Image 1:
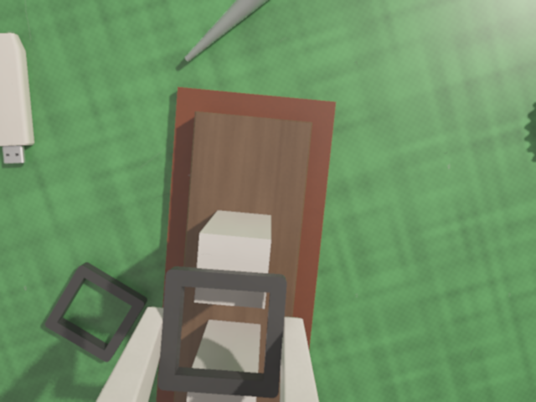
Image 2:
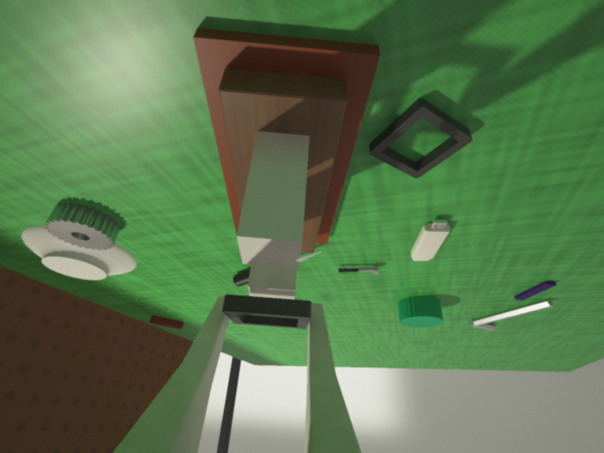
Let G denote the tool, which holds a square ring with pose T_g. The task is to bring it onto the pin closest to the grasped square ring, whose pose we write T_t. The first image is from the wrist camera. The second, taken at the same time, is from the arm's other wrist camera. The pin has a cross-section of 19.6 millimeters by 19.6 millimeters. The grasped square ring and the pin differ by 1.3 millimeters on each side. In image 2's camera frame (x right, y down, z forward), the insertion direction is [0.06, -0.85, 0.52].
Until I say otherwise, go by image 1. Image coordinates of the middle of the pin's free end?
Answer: [232, 271]
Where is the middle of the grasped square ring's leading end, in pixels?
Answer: [224, 327]
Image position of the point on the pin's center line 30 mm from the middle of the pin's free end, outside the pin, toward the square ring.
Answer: [221, 308]
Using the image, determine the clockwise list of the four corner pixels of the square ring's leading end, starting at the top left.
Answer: [170, 265], [286, 274], [277, 389], [162, 380]
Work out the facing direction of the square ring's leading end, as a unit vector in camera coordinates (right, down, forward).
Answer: [0.00, 0.00, 1.00]
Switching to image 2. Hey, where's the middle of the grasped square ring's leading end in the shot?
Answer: [270, 305]
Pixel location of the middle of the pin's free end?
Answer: [272, 296]
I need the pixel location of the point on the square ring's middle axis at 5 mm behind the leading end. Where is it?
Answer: [268, 318]
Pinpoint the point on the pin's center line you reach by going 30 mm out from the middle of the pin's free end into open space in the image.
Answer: [263, 371]
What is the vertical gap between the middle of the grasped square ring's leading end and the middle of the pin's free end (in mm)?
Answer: 8.1 mm
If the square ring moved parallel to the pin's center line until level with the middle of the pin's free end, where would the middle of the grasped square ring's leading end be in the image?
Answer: [272, 285]
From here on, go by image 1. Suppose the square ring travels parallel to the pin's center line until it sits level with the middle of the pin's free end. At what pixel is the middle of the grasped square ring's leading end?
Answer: [227, 316]
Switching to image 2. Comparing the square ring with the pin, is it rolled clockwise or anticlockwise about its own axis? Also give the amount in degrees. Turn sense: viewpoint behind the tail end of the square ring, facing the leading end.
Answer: anticlockwise, 1°
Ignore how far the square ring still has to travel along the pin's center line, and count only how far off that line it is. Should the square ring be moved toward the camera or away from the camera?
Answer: away from the camera
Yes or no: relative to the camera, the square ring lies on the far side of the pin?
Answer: No
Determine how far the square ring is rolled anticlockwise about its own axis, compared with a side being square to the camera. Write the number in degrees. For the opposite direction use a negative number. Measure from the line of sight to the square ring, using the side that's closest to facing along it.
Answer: 4
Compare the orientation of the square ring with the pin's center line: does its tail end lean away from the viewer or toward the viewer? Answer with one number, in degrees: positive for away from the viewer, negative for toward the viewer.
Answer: 7
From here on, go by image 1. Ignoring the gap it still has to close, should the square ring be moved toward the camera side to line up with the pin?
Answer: Yes
